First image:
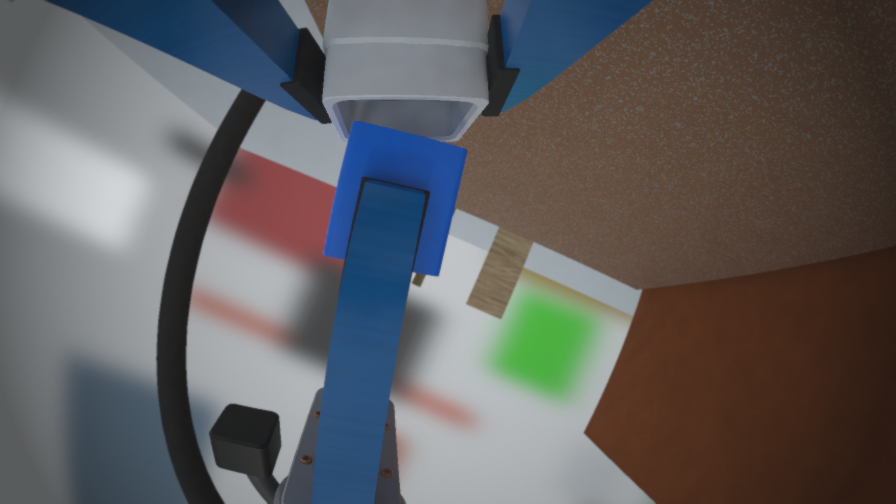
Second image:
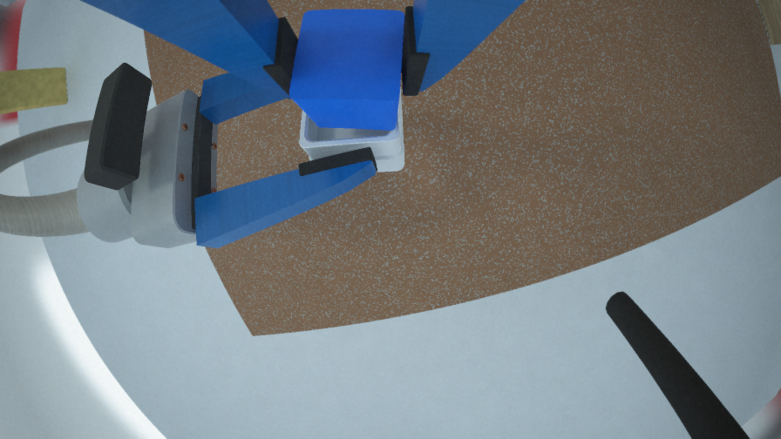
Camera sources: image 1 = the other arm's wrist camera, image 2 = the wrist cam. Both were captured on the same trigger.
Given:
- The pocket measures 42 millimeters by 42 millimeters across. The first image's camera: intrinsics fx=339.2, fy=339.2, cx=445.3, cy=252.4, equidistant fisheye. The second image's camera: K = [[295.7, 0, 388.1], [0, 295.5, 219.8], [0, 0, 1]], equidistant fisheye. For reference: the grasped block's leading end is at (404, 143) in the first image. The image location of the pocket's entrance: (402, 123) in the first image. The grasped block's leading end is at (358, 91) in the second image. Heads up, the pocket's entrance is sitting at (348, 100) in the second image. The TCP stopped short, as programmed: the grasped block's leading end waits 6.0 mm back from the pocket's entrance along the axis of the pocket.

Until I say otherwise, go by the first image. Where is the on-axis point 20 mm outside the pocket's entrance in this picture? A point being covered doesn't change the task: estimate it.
(403, 178)

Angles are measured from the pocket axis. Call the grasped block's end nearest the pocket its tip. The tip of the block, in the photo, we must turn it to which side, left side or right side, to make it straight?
left

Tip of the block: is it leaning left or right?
Right.

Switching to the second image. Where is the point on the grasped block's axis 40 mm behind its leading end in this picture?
(348, 53)

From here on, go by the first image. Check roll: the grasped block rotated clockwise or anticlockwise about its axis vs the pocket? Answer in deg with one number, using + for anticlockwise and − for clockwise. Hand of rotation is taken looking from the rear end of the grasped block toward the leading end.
-6

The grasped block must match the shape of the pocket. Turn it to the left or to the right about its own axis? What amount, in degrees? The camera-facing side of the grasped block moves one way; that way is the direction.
left, 6°

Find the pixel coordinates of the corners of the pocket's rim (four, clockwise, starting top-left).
(334, 102), (476, 103), (450, 139), (349, 140)

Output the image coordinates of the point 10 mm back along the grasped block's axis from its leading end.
(397, 170)

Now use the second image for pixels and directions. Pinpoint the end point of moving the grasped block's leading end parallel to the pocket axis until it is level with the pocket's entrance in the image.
(360, 98)

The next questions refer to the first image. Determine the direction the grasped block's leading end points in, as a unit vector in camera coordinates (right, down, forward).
[0.22, -0.97, -0.09]

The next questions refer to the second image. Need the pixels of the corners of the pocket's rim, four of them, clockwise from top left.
(312, 73), (389, 65), (391, 134), (306, 141)

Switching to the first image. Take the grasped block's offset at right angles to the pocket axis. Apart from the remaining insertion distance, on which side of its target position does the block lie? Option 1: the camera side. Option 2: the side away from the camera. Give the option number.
2

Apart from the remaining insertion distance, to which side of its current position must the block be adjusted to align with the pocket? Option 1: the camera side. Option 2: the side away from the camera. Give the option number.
1

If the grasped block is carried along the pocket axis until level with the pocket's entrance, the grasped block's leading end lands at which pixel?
(404, 128)

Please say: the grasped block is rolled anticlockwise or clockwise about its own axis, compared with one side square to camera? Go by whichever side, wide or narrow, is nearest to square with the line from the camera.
clockwise

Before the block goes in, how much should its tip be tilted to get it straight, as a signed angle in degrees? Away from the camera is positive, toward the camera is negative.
+4°

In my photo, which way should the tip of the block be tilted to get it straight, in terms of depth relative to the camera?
Away from the camera

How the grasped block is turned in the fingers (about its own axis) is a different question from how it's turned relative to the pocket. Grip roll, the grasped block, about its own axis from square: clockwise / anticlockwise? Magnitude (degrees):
clockwise, 6°
